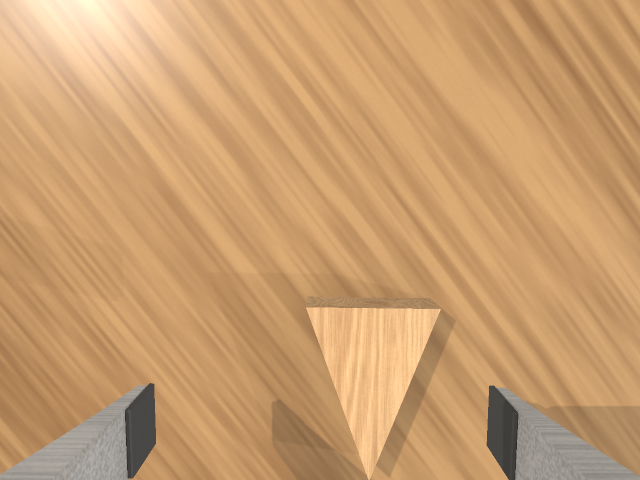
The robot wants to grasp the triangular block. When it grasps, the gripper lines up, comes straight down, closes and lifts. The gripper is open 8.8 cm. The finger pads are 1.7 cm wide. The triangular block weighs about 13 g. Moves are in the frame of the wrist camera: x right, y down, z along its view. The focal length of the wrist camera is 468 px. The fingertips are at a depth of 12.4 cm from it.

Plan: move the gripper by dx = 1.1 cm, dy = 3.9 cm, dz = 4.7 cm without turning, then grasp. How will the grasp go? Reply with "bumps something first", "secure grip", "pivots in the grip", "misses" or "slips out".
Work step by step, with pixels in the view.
Open fingertips: [231, 471] and [472, 472]
Their height above the table: 0.7 cm
Way in: clear.
The fingers overlap it by 0.9 cm from their tips.
Width at the pads: 0.3 cm
Once gripped, the pads press on it about 20° from head-on.
Weight: about 13 g
Center of mass: [369, 359], 3.8 cm horizontally from the middle of where it's gripped
The pads can hold that.
Answer: secure grip

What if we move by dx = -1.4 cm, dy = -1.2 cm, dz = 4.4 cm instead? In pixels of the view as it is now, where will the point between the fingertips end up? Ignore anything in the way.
[282, 335]

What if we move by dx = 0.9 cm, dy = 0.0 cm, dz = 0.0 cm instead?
[356, 414]

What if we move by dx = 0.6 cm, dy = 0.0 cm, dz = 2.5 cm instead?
[341, 386]

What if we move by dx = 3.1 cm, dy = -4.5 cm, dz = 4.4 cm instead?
[406, 243]
